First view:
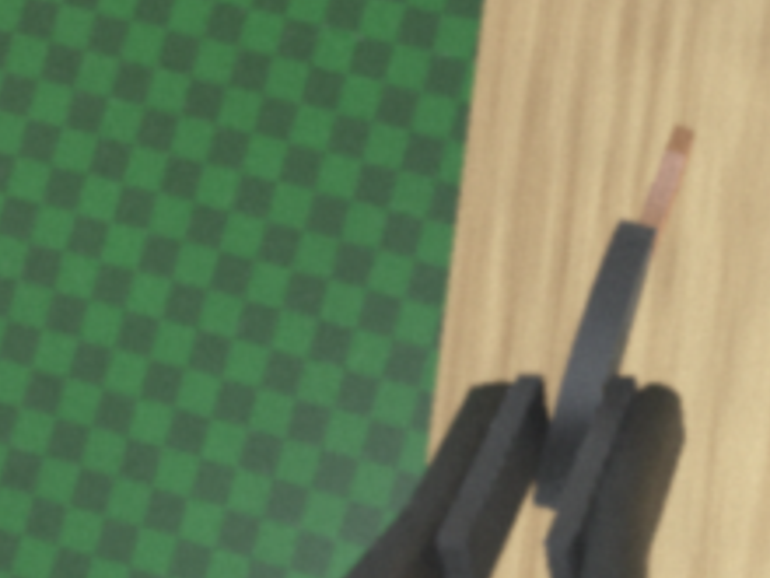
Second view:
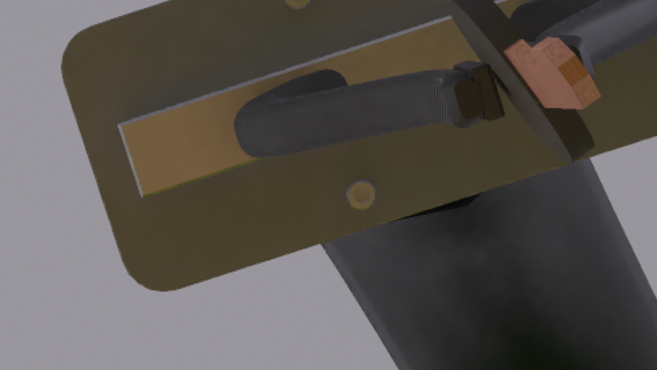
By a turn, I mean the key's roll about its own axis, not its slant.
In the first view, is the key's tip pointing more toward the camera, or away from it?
Away

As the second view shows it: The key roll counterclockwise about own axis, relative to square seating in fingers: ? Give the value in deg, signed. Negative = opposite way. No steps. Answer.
19

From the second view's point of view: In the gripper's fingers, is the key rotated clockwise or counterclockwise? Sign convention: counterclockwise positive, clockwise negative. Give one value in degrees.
19
